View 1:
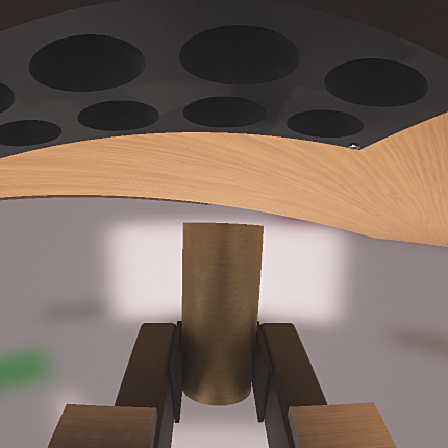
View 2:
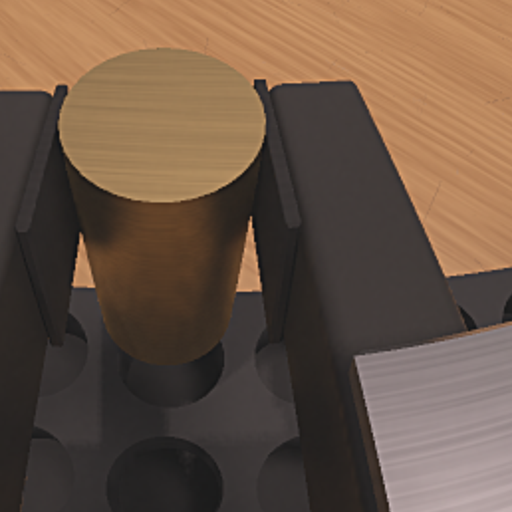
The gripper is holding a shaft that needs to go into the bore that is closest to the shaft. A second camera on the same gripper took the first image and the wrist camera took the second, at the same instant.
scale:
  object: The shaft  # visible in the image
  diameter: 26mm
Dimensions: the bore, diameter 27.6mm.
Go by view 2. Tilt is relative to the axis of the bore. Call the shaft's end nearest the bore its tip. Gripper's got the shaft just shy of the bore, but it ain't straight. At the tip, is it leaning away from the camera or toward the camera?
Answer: Toward

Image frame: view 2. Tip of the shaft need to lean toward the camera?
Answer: No

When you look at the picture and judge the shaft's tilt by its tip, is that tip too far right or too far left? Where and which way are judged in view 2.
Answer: The tip is too far left.
